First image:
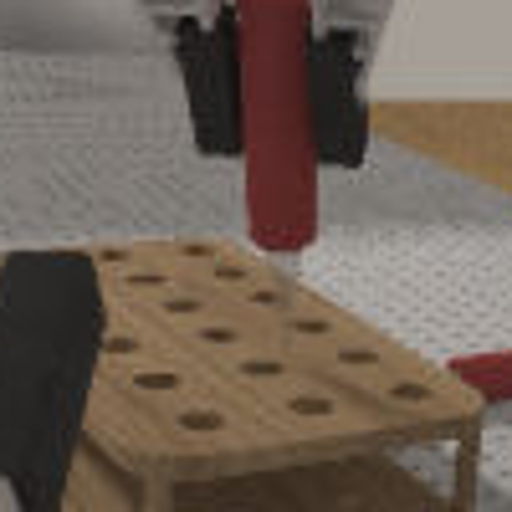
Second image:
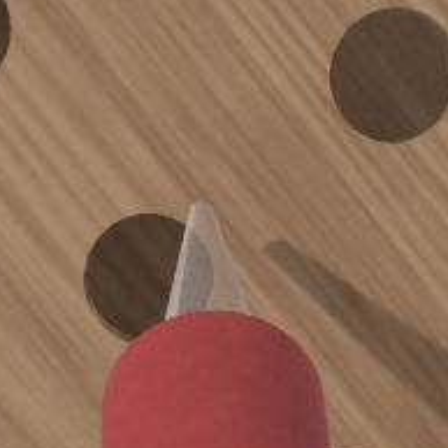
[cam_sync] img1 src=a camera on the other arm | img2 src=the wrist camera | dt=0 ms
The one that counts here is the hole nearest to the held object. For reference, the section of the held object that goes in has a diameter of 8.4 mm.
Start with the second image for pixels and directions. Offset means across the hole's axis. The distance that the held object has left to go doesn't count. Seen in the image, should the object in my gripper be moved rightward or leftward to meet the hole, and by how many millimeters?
Leftward, 4 mm
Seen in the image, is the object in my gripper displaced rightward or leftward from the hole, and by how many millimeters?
Rightward, 4 mm
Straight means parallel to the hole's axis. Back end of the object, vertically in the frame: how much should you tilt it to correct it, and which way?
22°, up
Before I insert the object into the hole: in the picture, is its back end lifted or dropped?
Dropped
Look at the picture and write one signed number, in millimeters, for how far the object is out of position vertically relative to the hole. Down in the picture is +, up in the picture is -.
-5 mm
